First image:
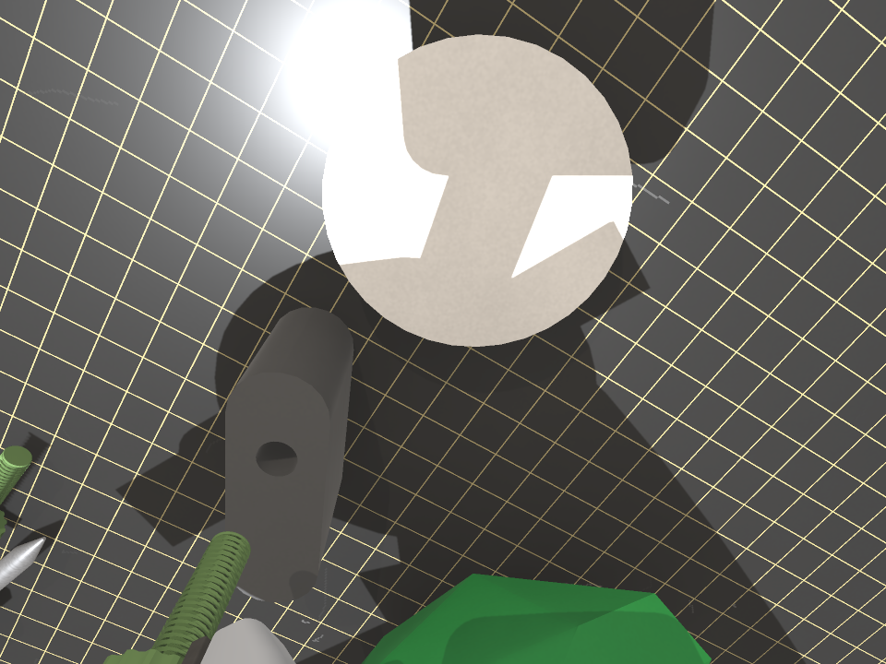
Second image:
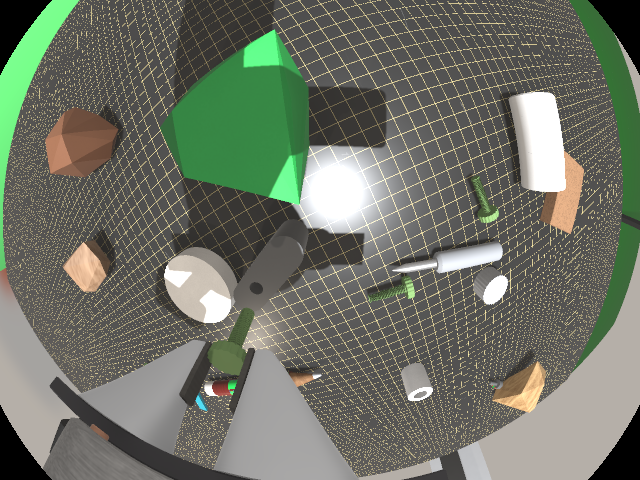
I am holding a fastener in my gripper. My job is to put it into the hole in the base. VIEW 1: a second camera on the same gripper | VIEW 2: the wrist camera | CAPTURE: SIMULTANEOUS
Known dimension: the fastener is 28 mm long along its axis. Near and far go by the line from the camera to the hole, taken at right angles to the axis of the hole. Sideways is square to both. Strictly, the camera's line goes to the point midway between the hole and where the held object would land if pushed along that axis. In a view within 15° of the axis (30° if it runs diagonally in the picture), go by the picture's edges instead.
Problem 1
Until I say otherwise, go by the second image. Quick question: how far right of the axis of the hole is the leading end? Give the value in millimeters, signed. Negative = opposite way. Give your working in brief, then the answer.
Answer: Leading end at (248, 312), hole at (256, 288)
Gap along the axis ≈ 20.0 mm
Pushed straight in, it lands at (260, 288)
Its miss has a component of 3.4 px right
Scale that way ≈ 2.0 px/mm
Offset = 3.4 / 2.0 = 1.7 mm
Final answer: 1.7
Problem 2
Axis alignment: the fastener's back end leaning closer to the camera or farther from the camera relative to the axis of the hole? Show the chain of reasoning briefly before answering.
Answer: Leading end at (248, 312)
20 mm back along its center line: (233, 346)
If it were straight, that would be at (232, 345)
The difference has a component of 0.9 px farther from the camera
At about 1.62 px/mm, that's 0.9 / 1.62 = 0.6 mm
Its back end leans asin(0.6 / 20) = 2° that way, so its leading end points closer to the camera
Final answer: farther
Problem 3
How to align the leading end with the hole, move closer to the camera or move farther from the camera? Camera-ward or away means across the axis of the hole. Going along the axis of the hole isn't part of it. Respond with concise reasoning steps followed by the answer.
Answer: The second image: leading end at (248, 312), hole at (256, 288)
The first image: leading end at (231, 546), hole at (276, 459)
Let g be the gap along the axis, d the offset away from the second image's camera, and s the offset to the right in the second image
s ≈ 1.7 mm
In the second image it looks 11.0 mm out along the axis: 0.59 g + 0.8 d - 0.01 s = 11.0
In the first image it looks 13.5 mm out along the axis: 0.61 g - 0.71 d + 0.36 s = 13.5
Solving: g = 20.0 mm, d = -1.0 mm
Final answer: farther
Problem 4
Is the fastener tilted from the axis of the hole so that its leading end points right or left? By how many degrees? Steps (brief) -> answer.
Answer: Leading end at (248, 312)
20 mm back along its center line: (233, 346)
If it were straight, that would be at (232, 345)
The difference has a component of 1.3 px right
At about 2.81 px/mm, that's 1.3 / 2.81 = 0.5 mm
Its back end leans asin(0.5 / 20) = 1° that way, so its leading end points left
Final answer: left, 1 deg
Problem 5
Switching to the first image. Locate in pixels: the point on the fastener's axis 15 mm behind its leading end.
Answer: (188, 632)
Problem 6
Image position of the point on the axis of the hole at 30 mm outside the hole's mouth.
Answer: (218, 596)
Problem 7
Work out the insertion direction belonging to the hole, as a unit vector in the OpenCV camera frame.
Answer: [0.00, -0.39, 0.92]
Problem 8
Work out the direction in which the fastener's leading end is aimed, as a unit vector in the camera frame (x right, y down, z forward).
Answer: [0.02, -0.37, 0.93]
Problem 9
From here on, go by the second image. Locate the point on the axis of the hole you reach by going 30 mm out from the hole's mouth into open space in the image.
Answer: (236, 327)
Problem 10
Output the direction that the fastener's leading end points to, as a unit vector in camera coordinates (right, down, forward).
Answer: [0.02, -0.37, 0.93]
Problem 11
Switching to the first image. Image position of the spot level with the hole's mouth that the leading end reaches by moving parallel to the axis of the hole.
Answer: (267, 464)
